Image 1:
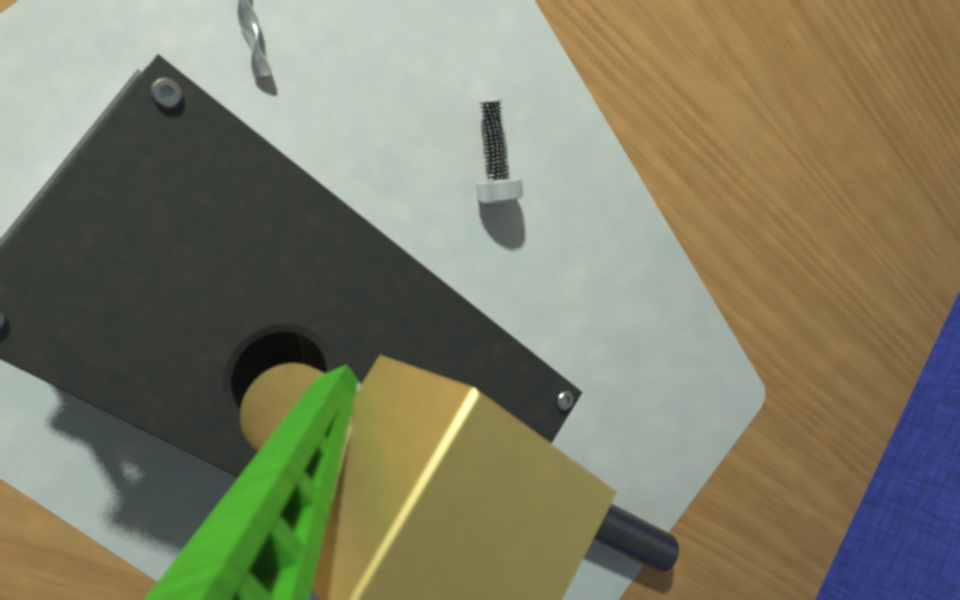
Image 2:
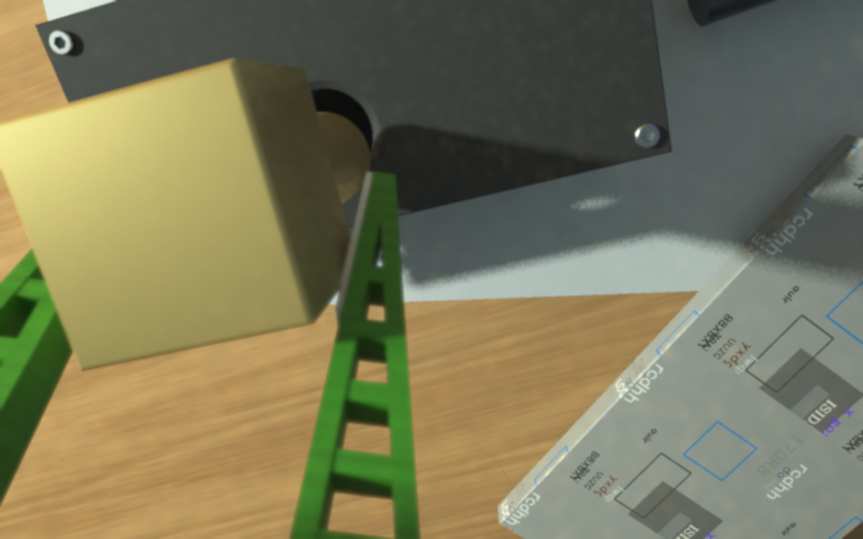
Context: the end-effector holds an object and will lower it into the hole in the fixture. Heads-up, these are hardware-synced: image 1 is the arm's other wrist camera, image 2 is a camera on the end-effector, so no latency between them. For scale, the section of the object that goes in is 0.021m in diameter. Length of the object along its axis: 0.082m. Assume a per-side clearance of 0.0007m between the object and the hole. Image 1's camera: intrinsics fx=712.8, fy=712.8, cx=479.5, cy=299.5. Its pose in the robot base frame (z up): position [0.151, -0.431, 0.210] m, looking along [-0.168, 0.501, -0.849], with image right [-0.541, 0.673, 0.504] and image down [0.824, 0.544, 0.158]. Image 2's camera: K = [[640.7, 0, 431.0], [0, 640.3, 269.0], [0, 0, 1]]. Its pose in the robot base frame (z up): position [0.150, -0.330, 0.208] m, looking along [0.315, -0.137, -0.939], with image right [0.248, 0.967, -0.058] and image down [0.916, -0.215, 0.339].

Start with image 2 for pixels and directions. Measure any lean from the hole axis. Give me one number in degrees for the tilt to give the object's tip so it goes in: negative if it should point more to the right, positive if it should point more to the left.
+2°
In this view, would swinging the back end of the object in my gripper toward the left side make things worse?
Yes
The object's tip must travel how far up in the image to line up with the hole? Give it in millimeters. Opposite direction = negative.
3.8
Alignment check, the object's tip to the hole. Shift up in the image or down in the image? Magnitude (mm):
up, 3.8 mm
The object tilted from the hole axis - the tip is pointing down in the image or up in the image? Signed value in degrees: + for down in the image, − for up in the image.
5
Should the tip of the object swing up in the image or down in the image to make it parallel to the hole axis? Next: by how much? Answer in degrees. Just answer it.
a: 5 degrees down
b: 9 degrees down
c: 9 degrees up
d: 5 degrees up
d
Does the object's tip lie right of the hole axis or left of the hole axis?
right
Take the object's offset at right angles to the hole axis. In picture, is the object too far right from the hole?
Yes
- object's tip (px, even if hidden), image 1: [286, 409]
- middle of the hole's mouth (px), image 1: [282, 379]
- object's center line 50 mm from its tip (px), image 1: [385, 475]
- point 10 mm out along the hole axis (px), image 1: [294, 391]
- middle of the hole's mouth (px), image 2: [327, 135]
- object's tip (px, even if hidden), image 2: [327, 158]
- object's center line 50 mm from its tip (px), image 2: [251, 188]
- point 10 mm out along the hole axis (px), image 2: [318, 142]
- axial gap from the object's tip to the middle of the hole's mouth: 9.9 mm
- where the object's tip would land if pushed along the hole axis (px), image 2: [335, 151]
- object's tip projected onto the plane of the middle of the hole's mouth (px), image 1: [274, 396]
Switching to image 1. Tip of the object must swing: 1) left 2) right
2
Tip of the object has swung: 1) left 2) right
1
